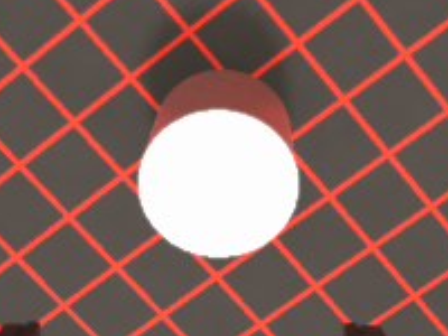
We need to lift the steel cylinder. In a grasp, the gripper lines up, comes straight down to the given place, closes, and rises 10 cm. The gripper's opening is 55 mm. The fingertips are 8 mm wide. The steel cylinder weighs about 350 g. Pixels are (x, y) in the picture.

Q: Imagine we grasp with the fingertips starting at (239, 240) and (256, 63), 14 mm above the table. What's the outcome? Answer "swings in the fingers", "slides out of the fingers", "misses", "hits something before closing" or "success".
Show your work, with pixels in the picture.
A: Way in: clear.
The fingers overlap it by 19 mm from their tips.
Width at the pads: 39 mm
Once gripped, the pads press on it about 10° from head-on.
Weight: about 350 g
Center of mass: (220, 158), 8 mm horizontally from the middle of where it's gripped
The pads can hold that.
Answer: success
